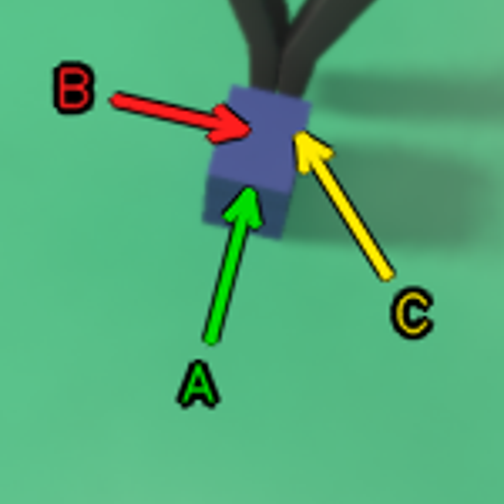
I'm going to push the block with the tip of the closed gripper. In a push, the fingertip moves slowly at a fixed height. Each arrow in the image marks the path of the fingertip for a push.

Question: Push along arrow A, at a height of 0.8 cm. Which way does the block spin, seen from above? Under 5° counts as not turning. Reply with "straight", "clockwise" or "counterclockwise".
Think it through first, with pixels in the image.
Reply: The push goes from (210, 339) to (249, 194).
In the image, it goes mostly up.
The center of mass is at (256, 163). Projected to the push's height, it's at (254, 173).
The push's line passes through the center of mass.
Pushing up, through the center of mass, slides it with almost no turn.
Answer: straight
